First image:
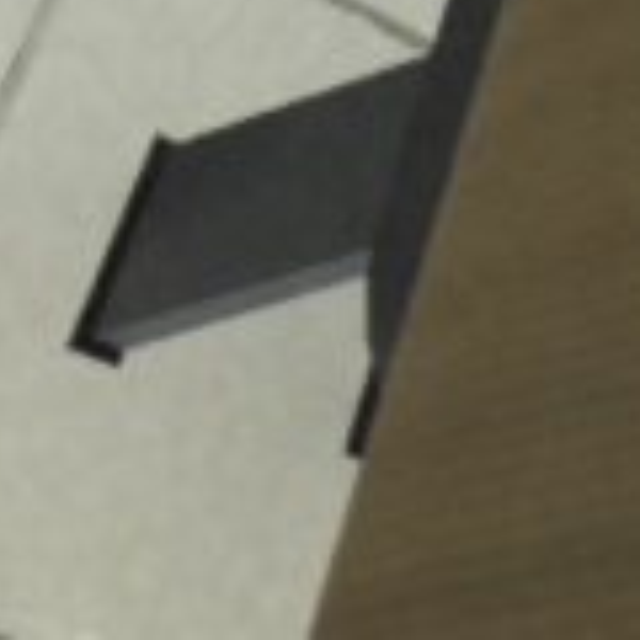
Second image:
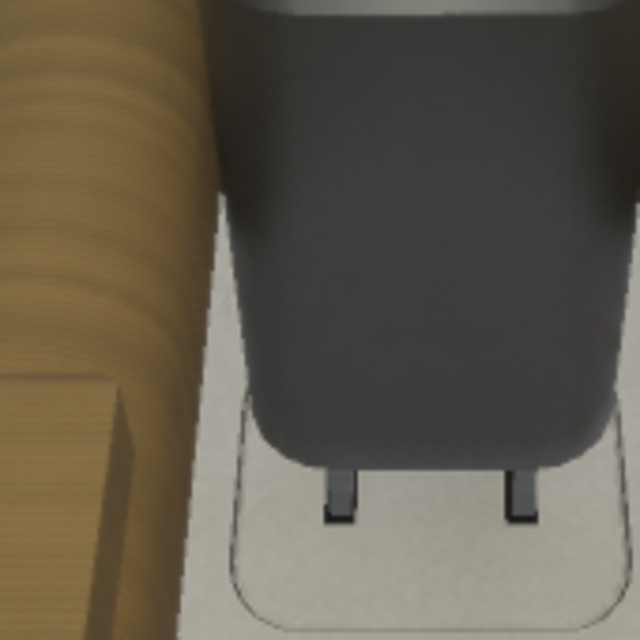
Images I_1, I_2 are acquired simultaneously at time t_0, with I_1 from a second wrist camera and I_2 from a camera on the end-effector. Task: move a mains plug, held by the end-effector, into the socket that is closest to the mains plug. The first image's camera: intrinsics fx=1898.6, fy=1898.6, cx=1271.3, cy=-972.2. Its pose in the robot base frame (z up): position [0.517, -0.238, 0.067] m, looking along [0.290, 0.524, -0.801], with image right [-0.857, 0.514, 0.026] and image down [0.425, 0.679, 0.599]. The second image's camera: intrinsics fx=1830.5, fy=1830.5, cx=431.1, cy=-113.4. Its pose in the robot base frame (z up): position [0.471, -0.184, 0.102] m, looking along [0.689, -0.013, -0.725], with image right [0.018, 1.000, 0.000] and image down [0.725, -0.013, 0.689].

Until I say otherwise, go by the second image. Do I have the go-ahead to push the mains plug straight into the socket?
Yes. It's lined up and straight, so guide it straight in.

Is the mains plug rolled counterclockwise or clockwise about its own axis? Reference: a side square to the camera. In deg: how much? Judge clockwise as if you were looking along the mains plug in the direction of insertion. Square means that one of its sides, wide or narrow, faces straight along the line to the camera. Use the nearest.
0.1° clockwise
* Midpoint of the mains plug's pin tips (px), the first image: [277, 304]
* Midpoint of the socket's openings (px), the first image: [272, 304]
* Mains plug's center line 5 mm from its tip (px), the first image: [373, 274]
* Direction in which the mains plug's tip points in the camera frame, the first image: [-0.87, 0.41, 0.28]
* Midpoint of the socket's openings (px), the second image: [430, 478]
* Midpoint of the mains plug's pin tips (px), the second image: [432, 477]
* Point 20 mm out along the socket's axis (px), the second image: [430, 320]
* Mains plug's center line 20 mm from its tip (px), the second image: [432, 319]
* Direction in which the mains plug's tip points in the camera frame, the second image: [0.00, 0.72, 0.69]
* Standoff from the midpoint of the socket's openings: 0.2 mm
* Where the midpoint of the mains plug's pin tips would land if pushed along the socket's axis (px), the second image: [432, 478]
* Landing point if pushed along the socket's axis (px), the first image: [274, 305]
